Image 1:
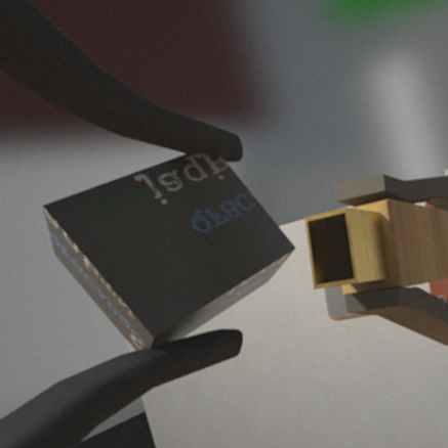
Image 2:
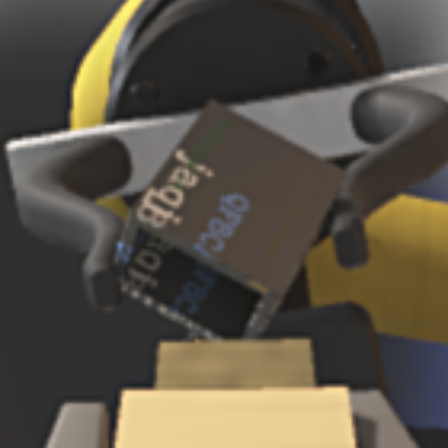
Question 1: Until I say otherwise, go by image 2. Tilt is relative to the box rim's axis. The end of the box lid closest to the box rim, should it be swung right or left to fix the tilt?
It should be swung right.
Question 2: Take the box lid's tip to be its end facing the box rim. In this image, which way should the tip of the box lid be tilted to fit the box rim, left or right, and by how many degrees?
Right, 25 degrees
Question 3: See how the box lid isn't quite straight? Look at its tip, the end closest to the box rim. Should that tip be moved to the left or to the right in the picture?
Right
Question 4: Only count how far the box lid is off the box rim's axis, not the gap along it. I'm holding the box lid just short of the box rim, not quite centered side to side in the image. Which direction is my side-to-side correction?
Rightward.
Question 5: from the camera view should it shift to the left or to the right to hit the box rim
to the right
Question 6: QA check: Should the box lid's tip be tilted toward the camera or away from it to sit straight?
The tip should be tilted 23° toward the camera.
